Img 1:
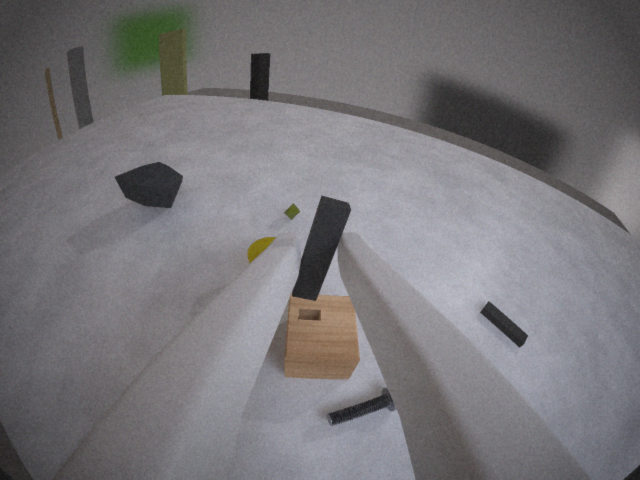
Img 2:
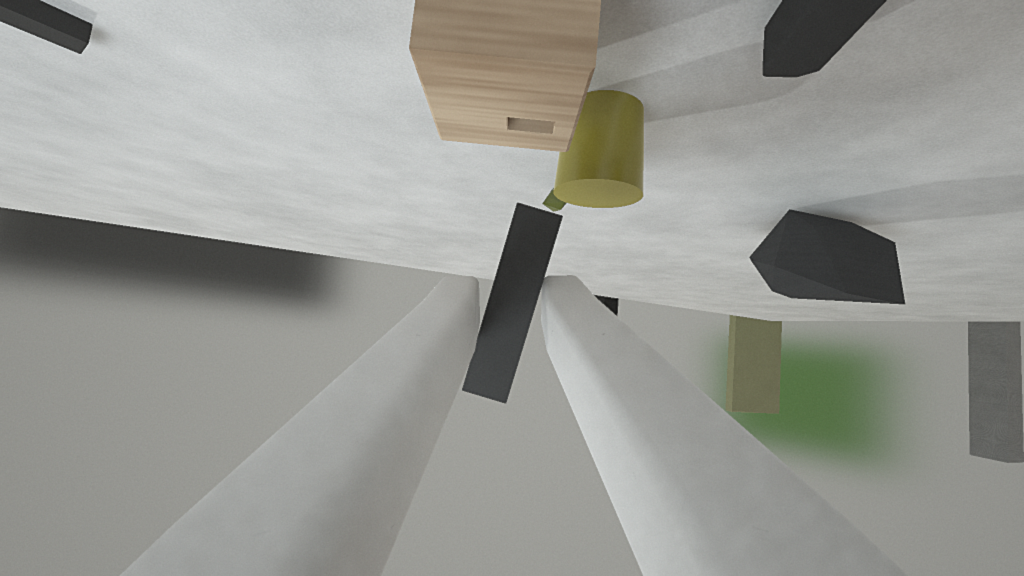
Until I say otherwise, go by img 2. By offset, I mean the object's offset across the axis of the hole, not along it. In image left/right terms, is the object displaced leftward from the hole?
No
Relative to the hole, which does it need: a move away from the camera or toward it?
away
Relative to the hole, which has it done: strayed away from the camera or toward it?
toward
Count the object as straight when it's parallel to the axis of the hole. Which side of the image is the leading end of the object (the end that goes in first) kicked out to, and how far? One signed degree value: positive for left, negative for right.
-11°
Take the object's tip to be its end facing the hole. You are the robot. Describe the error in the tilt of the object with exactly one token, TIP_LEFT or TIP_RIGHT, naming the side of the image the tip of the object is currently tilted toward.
TIP_RIGHT
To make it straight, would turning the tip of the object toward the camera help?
No
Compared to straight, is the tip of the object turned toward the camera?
Yes
